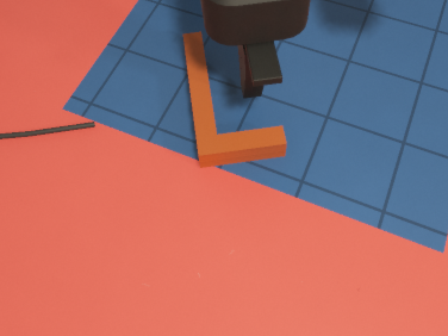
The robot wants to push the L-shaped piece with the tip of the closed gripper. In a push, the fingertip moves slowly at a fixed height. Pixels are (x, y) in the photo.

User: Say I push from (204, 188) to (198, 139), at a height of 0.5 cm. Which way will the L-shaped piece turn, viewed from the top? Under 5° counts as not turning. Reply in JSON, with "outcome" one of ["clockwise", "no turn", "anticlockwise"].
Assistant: {"outcome": "clockwise"}

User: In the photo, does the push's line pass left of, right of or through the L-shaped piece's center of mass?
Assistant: Left of it

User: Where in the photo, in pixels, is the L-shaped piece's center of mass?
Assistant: (215, 109)

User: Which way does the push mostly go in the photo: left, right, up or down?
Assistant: up
